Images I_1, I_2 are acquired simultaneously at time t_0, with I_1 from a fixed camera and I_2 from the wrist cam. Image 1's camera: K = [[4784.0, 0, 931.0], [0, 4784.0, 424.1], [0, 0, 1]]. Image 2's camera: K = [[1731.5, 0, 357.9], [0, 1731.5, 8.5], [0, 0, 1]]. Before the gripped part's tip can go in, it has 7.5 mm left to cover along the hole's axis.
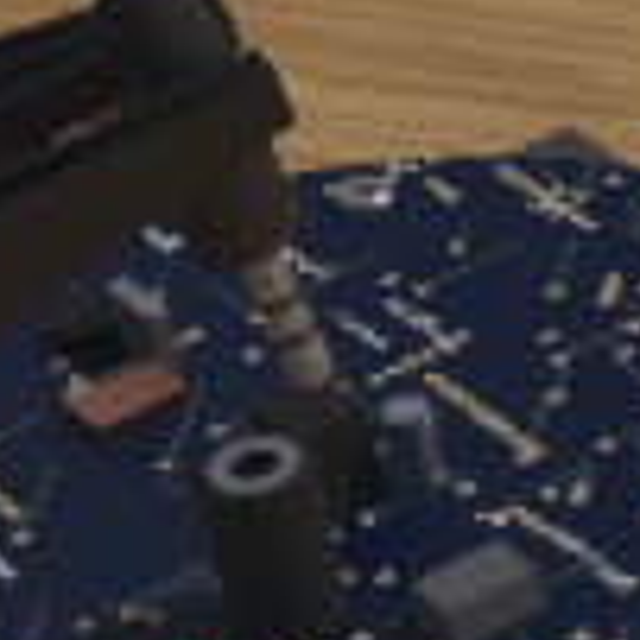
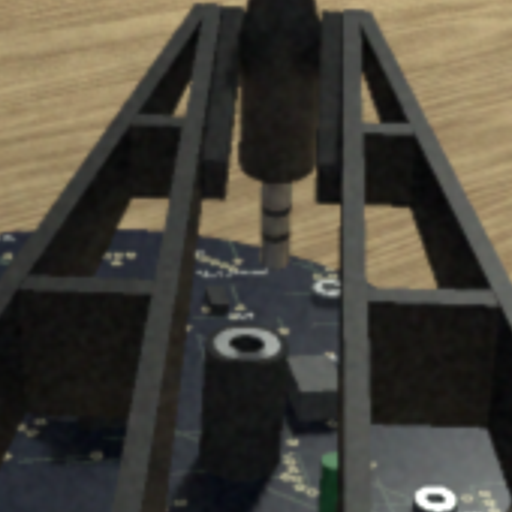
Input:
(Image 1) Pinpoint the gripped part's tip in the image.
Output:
(314, 378)
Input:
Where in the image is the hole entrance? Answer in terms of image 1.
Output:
(254, 465)
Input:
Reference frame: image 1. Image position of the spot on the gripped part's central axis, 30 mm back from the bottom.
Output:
(171, 64)
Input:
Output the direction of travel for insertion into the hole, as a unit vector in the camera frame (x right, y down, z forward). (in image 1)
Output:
[0.12, 0.82, 0.56]
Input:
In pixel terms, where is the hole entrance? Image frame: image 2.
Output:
(247, 343)
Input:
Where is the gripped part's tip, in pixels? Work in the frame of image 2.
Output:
(274, 264)
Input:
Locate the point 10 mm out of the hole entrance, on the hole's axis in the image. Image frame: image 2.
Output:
(252, 265)
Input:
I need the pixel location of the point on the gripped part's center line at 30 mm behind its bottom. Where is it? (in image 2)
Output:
(280, 38)
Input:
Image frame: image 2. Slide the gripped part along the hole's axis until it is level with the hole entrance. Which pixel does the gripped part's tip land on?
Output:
(270, 321)
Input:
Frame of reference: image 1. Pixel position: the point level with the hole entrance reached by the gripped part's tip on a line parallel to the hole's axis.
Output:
(332, 457)
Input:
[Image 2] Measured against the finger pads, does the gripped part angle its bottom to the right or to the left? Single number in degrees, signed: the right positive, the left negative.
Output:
0
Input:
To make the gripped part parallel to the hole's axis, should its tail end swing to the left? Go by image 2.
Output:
No
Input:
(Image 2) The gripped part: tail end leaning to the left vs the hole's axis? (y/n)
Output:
Yes
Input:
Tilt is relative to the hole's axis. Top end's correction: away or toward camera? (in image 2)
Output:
away
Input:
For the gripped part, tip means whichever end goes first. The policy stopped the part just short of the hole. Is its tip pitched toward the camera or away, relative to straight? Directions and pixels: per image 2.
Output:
Its tip is pitched away from the camera.
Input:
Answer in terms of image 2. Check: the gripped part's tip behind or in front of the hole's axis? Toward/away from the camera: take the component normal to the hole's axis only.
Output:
Behind
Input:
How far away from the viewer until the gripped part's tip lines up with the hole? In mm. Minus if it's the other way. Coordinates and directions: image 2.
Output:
-6
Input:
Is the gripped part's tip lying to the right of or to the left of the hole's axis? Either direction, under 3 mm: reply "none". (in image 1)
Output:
Right
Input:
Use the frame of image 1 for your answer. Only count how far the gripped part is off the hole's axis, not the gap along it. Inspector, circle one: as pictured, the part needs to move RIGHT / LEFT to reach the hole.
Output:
Left
